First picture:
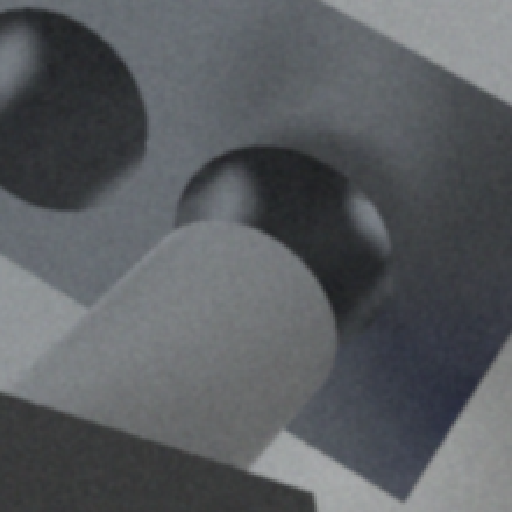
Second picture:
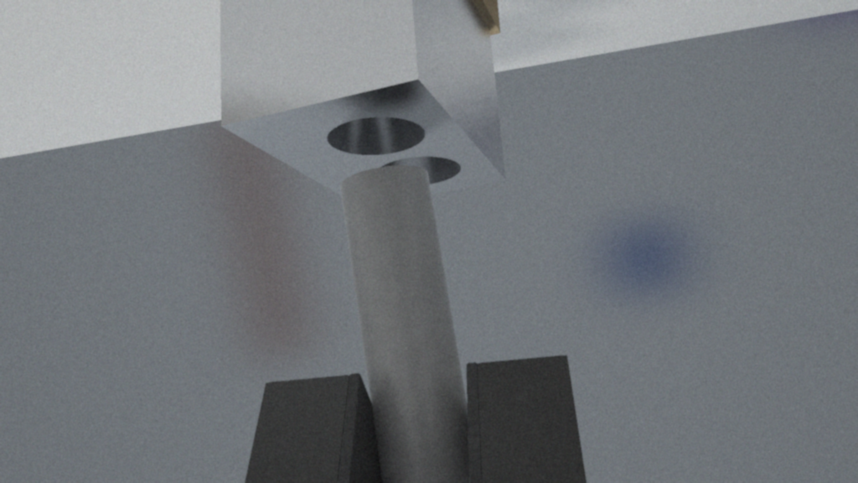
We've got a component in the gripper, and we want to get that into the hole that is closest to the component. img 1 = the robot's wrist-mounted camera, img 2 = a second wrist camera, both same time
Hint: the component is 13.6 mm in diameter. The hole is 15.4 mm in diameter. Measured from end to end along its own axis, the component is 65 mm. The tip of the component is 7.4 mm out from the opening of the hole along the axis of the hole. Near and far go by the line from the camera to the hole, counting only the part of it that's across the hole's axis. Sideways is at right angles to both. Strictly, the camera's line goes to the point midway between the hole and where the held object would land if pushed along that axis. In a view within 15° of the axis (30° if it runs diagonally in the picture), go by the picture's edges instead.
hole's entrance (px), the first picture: (280, 250)
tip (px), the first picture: (238, 315)
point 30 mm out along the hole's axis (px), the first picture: (86, 491)
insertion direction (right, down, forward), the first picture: [0.50, -0.41, 0.77]
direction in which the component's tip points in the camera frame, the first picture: [0.57, -0.42, 0.70]
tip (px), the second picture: (384, 180)
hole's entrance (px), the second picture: (376, 137)
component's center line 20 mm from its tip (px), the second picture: (404, 309)
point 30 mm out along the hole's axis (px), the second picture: (388, 328)
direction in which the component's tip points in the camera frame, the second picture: [-0.16, -0.97, 0.20]
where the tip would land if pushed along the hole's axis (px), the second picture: (381, 135)
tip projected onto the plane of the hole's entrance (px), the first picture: (279, 263)

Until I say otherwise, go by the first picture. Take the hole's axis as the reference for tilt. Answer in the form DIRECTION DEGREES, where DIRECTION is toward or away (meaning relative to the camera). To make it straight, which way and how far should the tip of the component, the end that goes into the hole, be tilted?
away 4

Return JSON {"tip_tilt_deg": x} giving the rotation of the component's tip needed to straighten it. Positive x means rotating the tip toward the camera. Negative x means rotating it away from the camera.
{"tip_tilt_deg": -4}

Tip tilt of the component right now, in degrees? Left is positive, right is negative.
-3°

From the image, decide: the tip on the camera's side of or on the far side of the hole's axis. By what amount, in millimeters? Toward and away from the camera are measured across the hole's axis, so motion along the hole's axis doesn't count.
1 mm to the far side
